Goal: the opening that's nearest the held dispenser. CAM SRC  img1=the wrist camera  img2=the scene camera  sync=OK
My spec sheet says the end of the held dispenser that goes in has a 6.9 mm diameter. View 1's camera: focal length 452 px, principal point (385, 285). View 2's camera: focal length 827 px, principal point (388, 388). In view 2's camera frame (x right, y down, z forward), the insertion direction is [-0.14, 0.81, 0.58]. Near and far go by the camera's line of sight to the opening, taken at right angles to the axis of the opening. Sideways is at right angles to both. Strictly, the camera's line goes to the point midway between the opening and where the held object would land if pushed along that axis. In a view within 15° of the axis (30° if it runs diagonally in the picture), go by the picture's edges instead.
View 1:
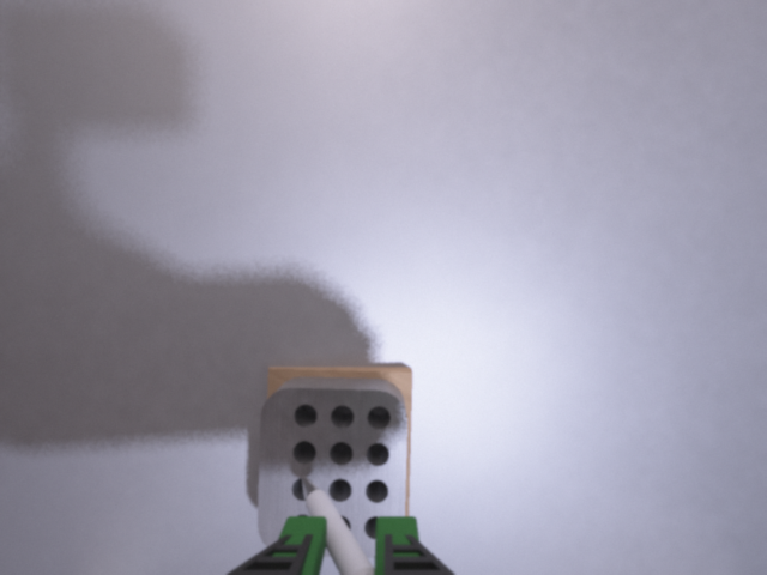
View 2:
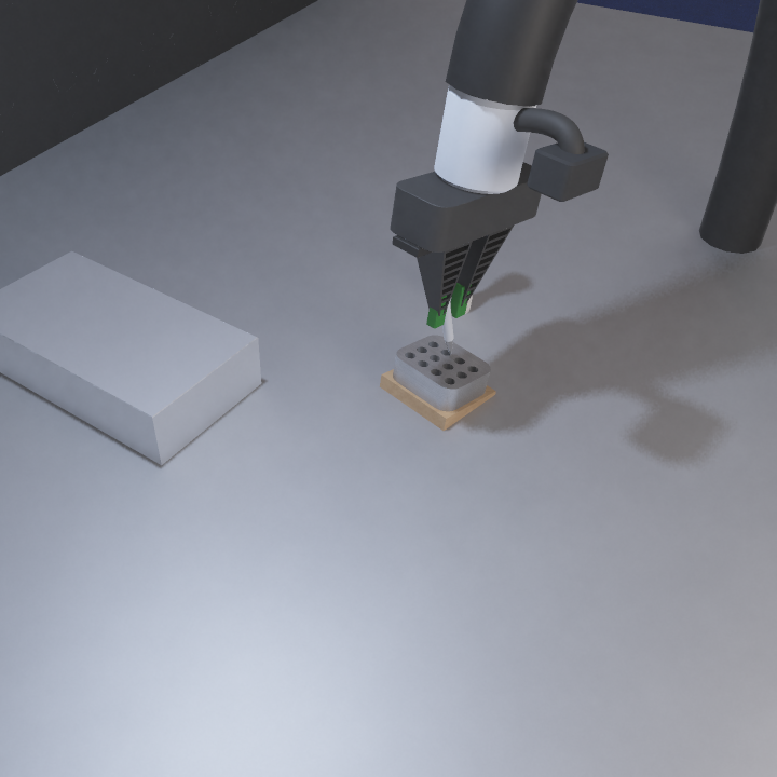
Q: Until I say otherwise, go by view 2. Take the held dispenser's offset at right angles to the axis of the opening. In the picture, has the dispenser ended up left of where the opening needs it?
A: No

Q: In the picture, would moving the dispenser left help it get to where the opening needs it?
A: Yes

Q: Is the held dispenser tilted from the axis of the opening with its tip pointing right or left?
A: Right

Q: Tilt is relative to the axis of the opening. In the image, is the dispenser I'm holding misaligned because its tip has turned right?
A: Yes

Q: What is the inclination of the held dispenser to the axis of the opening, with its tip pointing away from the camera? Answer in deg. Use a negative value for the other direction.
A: +20

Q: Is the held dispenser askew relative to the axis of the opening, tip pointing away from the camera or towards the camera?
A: Away

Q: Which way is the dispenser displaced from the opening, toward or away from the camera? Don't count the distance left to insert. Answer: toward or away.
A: toward

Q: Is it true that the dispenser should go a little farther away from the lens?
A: Yes
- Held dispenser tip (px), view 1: (303, 477)
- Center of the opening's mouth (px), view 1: (303, 489)
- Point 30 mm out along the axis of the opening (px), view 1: (285, 534)
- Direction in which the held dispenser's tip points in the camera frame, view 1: [-0.39, 0.01, 0.92]
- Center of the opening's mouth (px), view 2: (446, 352)
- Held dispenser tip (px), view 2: (450, 354)
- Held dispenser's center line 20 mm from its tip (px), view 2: (448, 337)
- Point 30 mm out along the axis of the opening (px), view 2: (453, 319)
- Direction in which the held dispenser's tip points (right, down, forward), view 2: [0.13, 0.60, 0.79]
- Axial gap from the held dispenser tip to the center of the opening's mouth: 0.4 mm
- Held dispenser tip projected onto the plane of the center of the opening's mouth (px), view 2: (450, 355)
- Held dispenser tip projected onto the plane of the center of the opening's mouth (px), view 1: (303, 477)

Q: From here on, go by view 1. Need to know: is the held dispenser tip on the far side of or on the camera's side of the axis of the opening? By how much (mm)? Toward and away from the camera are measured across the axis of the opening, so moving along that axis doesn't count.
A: 4.0 mm to the camera's side

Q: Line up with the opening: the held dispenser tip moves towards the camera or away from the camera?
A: Away
